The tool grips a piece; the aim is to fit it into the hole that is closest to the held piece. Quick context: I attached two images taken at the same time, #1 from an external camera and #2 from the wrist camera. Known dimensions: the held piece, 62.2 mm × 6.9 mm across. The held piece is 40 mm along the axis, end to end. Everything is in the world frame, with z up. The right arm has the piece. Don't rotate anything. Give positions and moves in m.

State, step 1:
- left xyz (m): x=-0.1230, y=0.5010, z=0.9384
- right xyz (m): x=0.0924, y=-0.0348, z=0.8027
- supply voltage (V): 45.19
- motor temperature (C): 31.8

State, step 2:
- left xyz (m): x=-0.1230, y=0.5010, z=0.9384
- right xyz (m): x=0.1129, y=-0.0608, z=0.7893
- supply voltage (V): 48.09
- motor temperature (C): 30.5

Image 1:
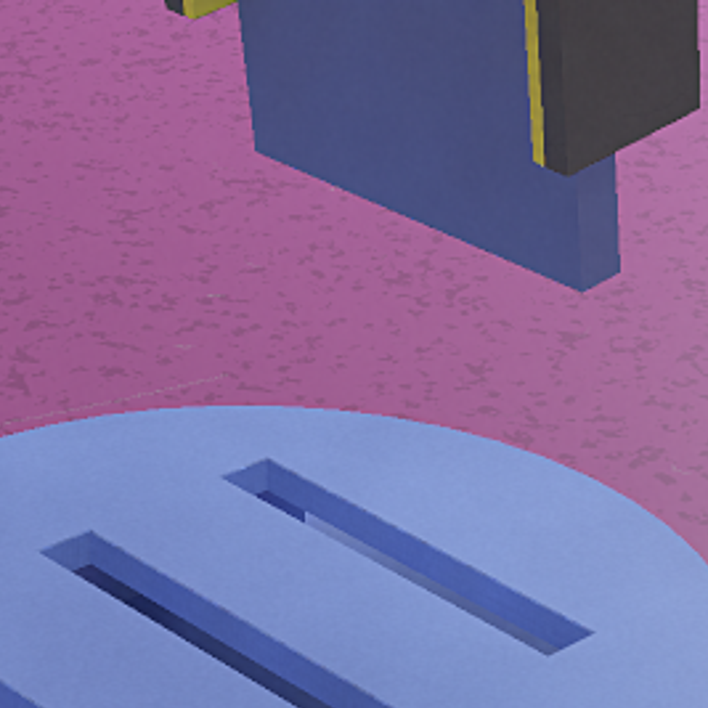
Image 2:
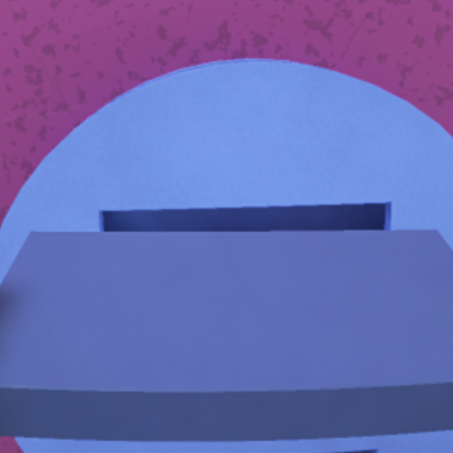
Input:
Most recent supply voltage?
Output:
48.09 V
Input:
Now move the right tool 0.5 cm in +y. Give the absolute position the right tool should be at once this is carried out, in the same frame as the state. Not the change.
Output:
x=0.1129, y=-0.0558, z=0.7893
